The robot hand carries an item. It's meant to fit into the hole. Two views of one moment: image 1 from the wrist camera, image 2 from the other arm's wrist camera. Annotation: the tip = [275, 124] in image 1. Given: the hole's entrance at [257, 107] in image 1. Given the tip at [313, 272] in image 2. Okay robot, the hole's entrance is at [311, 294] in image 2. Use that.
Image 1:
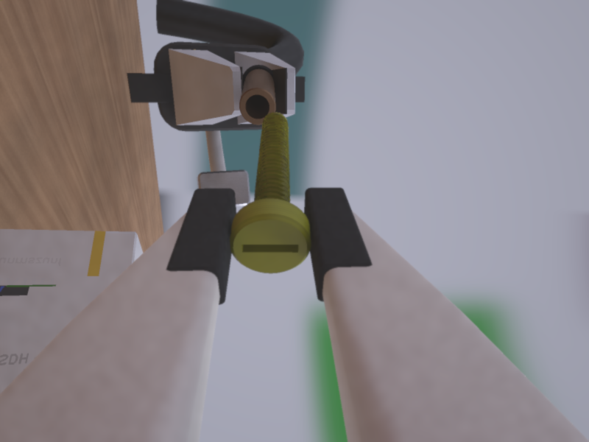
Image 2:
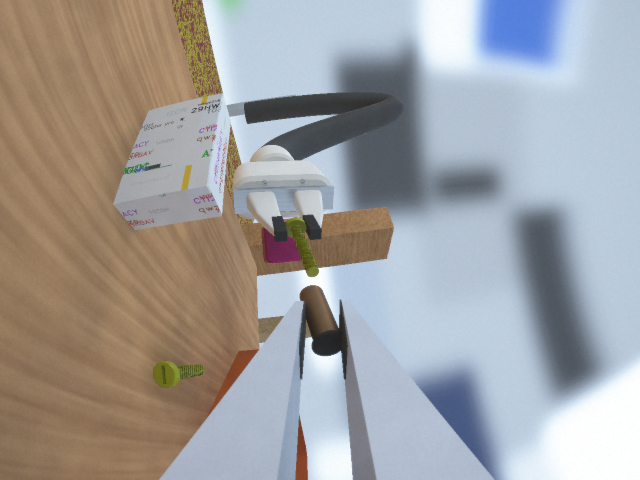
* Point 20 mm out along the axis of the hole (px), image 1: [256, 125]
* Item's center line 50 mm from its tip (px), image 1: [270, 233]
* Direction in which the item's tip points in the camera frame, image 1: [-0.02, -0.63, 0.77]
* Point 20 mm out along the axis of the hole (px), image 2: [303, 273]
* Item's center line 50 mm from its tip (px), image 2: [295, 228]
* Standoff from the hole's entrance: 21 mm
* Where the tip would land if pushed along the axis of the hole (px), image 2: [321, 294]
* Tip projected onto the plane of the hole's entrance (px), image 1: [274, 105]
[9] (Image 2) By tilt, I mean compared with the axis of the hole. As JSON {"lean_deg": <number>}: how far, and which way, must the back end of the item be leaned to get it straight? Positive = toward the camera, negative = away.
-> {"lean_deg": -7}
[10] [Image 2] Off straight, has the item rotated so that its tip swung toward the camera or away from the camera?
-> Away from the camera
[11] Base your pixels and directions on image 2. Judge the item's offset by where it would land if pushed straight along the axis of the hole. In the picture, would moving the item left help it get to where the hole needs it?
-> Yes
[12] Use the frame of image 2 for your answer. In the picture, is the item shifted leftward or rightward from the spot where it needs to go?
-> It's shifted rightward.
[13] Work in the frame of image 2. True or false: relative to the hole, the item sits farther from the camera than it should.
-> True
